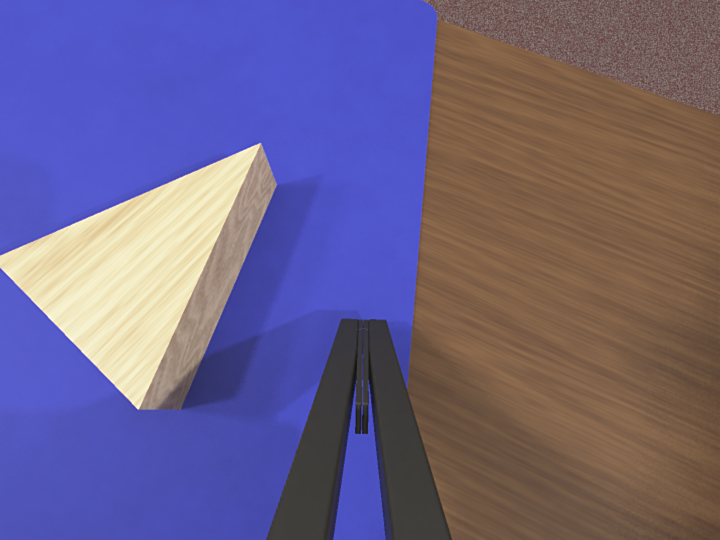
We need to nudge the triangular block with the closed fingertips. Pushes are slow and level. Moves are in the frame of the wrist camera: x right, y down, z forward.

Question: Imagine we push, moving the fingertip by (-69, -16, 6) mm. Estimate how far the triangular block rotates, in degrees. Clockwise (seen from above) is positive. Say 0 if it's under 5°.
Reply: 0

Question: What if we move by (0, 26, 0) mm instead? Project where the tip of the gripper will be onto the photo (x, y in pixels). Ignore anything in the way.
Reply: (363, 403)

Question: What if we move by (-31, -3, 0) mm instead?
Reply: (276, 324)

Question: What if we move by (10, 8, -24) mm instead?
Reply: (398, 370)

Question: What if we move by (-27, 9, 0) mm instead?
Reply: (289, 358)

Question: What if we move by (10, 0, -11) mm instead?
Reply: (392, 337)
